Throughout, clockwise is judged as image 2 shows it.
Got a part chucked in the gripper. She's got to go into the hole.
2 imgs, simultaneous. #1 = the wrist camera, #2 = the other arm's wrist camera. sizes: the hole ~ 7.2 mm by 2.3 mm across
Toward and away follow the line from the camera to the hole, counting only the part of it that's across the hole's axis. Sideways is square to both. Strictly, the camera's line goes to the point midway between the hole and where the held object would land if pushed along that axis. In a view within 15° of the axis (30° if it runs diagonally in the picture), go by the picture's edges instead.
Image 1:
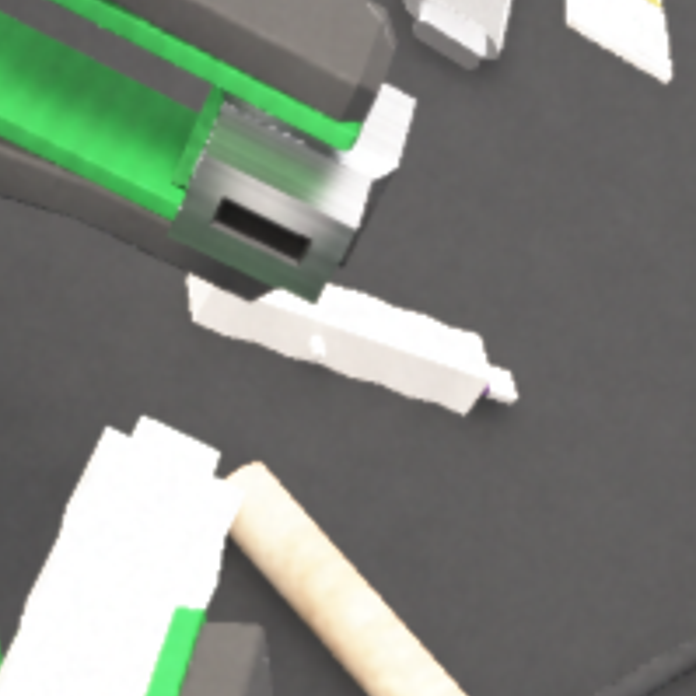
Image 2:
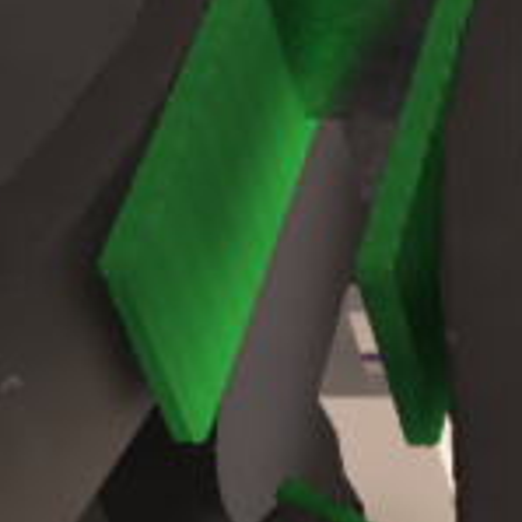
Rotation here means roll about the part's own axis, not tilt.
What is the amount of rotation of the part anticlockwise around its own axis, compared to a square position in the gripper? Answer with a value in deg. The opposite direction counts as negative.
29
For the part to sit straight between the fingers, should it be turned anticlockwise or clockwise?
Clockwise
